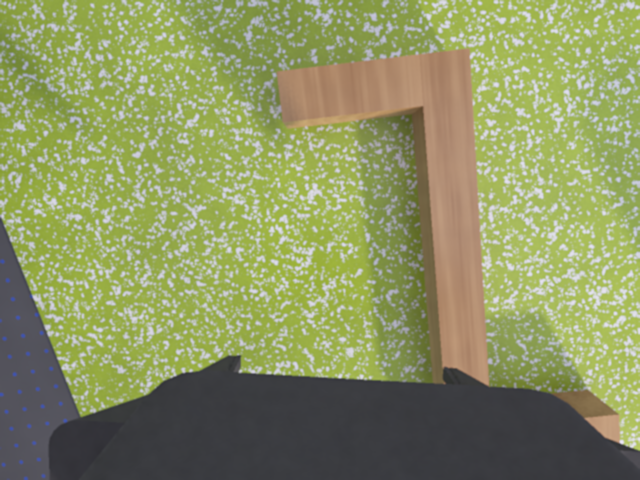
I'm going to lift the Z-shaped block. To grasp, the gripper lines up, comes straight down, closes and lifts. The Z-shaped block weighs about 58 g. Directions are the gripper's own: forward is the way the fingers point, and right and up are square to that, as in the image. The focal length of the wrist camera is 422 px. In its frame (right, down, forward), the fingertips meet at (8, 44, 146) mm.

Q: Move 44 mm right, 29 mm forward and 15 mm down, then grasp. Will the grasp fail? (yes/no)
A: no

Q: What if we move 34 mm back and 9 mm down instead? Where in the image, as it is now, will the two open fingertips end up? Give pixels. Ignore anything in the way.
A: (215, 446) and (474, 461)

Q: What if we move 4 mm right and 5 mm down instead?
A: (251, 376) and (451, 387)
